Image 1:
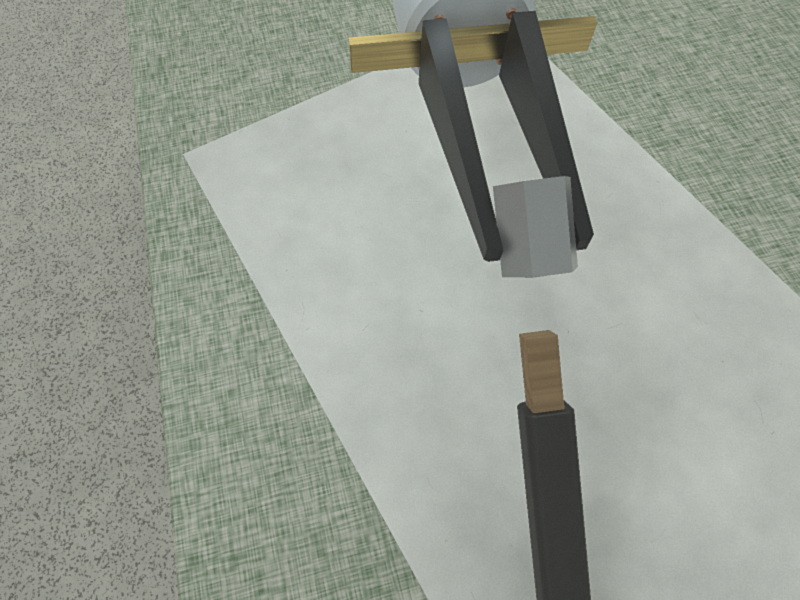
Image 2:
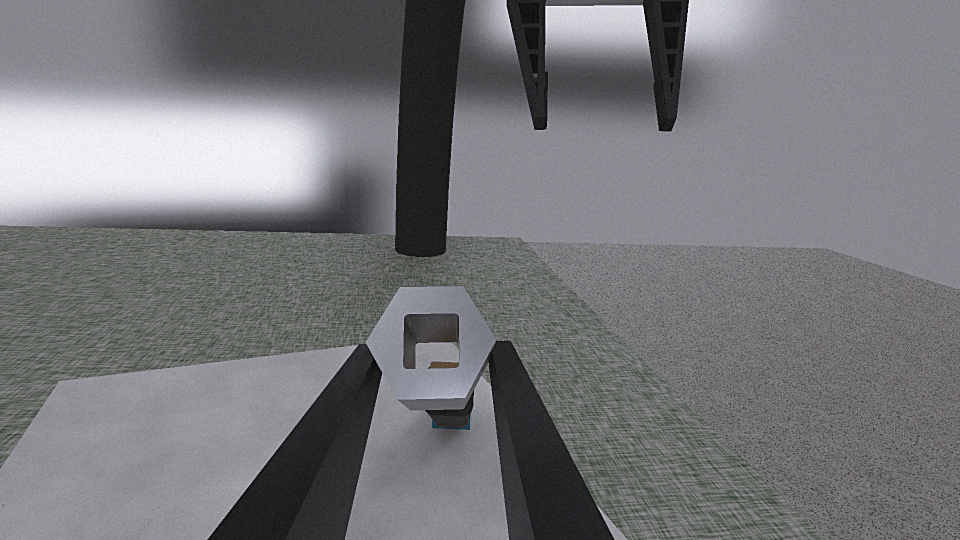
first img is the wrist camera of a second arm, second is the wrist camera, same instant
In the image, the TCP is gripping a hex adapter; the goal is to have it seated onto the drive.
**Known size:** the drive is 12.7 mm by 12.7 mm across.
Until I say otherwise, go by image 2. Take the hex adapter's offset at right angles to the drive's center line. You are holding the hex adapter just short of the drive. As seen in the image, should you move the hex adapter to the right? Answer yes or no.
Yes
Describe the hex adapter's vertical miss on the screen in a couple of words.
Too far up
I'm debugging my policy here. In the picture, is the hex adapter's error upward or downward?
Upward
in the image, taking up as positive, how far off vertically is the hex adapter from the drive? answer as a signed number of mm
+1.8 mm
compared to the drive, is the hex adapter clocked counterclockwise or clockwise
counterclockwise
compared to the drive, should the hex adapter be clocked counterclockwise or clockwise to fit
clockwise
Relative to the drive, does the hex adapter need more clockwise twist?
Yes.
